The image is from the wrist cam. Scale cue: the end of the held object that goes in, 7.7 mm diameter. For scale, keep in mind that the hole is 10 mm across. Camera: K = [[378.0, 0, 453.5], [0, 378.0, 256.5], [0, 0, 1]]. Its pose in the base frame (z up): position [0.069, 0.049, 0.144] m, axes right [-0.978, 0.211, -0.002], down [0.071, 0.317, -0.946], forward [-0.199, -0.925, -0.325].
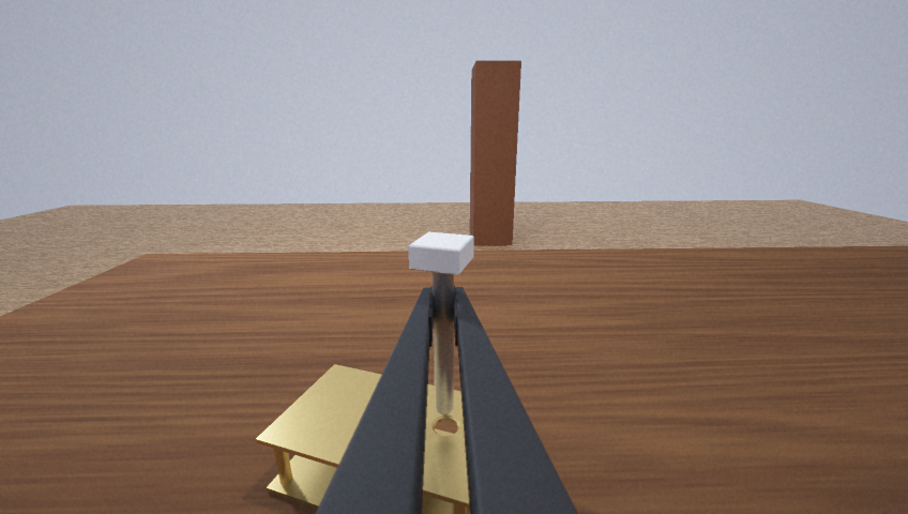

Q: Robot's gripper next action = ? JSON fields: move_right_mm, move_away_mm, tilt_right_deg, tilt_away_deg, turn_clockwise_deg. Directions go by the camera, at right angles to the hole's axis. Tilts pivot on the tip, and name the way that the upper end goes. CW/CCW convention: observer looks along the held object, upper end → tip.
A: {"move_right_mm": 0.5, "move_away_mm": 0.5, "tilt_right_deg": 0, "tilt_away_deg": 0, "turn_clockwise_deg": 0}
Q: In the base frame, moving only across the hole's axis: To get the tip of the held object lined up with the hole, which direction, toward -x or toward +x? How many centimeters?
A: -x, 0.06 cm
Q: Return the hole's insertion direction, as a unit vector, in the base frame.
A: [0.00, 0.00, -1.00]
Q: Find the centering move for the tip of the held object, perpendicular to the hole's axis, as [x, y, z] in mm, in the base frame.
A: [-0.6, -0.4, 0.0]
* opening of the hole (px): [446, 425]
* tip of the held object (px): [444, 412]
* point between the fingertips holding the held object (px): [443, 298]
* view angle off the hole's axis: 47.1°
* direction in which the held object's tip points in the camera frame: [0.00, 0.95, 0.33]
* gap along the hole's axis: 0.69 cm
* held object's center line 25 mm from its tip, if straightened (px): [443, 359]
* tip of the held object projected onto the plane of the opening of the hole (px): [444, 426]
